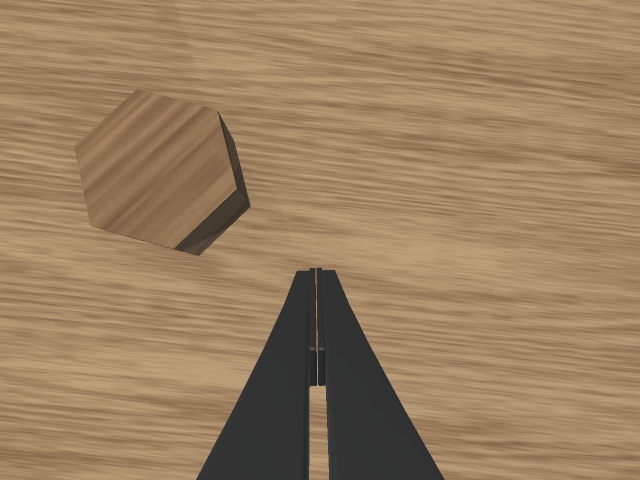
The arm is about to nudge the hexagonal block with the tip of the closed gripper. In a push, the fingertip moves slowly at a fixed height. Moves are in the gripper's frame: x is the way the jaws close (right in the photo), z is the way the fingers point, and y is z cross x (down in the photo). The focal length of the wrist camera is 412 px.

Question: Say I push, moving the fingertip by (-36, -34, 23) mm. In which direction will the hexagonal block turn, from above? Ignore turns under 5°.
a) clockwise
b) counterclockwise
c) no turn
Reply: b

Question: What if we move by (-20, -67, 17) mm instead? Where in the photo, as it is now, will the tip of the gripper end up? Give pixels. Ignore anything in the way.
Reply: (225, 3)
